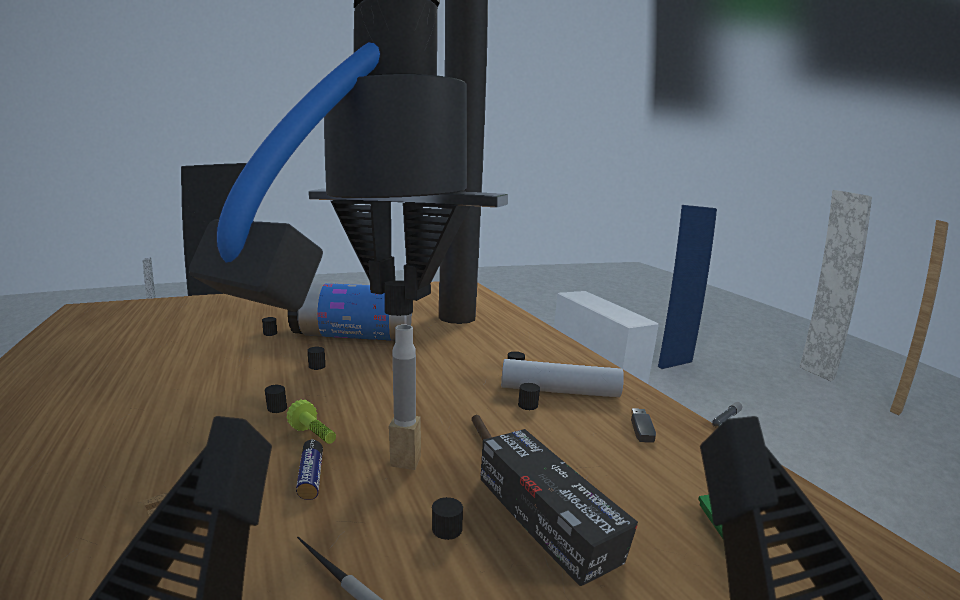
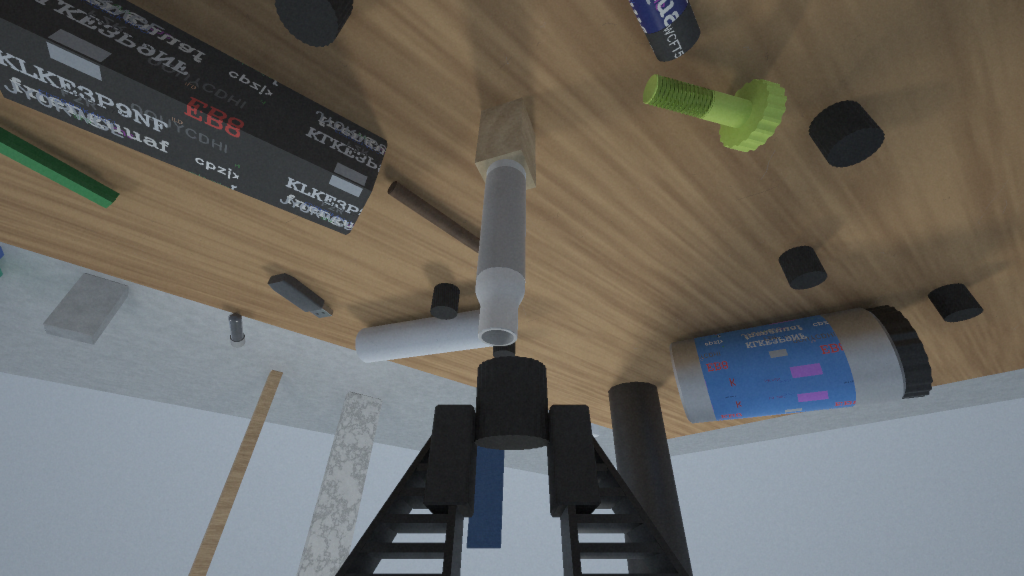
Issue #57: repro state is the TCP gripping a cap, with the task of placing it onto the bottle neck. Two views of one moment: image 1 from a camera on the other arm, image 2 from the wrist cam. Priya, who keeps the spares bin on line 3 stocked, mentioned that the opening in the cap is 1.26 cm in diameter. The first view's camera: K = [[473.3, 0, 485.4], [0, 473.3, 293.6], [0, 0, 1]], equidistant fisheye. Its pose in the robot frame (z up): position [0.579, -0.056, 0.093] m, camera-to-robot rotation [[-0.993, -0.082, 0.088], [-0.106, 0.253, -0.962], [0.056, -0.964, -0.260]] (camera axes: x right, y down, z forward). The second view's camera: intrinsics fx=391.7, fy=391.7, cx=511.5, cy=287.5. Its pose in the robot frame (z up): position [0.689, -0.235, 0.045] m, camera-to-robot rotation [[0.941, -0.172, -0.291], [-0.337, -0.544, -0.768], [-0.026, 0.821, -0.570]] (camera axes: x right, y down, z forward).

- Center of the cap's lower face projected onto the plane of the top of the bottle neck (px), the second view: (512, 337)
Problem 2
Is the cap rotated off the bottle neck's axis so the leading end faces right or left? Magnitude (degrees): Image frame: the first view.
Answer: 0°
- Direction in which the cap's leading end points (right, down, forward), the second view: [0.00, -0.85, 0.53]
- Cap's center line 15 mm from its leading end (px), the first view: (398, 288)
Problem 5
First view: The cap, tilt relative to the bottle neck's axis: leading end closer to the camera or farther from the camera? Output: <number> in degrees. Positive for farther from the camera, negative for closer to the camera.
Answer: -3
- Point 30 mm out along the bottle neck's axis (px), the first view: (404, 279)
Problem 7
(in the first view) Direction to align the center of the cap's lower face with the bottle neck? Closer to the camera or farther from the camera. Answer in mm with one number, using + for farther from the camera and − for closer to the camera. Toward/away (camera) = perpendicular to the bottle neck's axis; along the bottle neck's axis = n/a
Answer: -2.2
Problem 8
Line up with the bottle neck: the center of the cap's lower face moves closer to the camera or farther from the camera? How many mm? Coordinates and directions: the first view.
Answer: Closer, 2.2 mm
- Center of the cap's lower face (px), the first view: (398, 312)
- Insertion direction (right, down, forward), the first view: [-0.06, 0.96, 0.26]
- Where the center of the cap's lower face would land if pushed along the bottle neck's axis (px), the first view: (398, 326)
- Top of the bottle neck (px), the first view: (404, 327)
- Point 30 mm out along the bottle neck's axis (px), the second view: (491, 455)
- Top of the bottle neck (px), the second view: (497, 337)
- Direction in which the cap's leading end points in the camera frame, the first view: [-0.05, 0.98, 0.21]
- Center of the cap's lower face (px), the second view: (511, 369)
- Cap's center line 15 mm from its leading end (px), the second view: (511, 429)
